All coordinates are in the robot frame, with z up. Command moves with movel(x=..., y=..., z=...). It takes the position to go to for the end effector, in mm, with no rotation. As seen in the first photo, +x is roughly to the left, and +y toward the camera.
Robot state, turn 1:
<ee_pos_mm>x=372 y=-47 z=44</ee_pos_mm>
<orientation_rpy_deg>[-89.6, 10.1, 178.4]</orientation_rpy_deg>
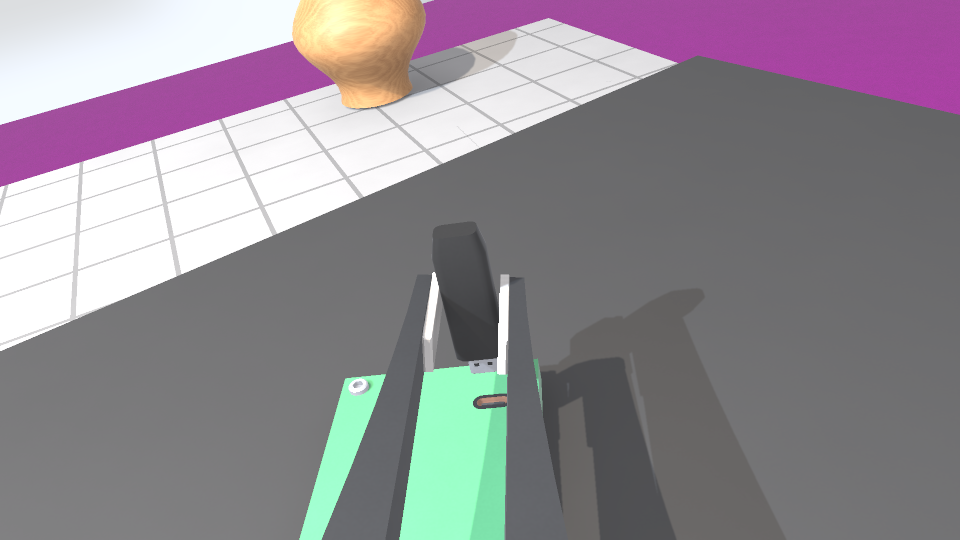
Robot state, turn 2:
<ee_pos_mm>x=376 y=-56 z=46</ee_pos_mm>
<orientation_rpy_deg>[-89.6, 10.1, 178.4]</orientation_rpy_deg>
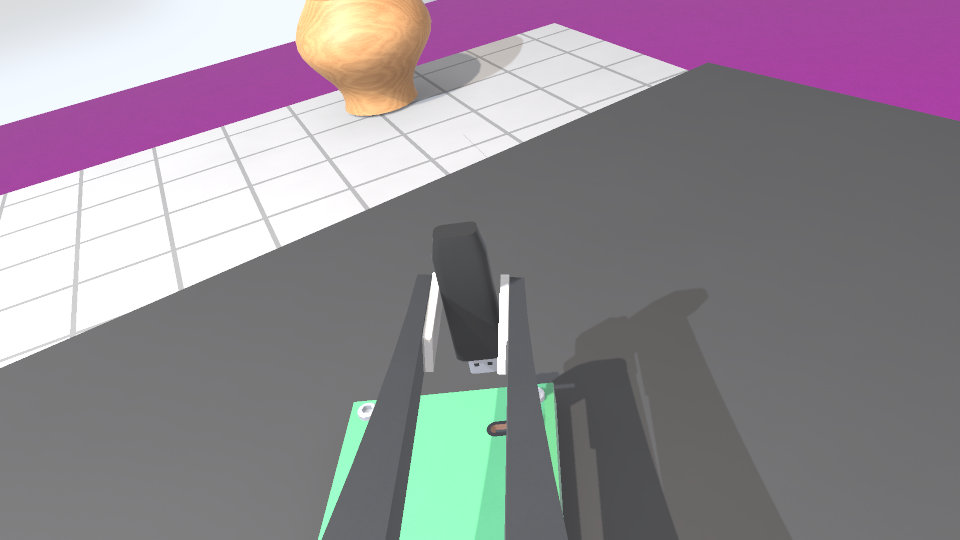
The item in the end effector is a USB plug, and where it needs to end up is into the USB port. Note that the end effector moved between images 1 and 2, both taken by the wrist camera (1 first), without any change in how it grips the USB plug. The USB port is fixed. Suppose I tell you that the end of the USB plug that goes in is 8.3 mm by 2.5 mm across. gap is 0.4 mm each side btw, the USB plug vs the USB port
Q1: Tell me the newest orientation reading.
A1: [-89.6, 10.1, 178.4]

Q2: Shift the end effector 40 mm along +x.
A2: movel(x=416, y=-56, z=46)
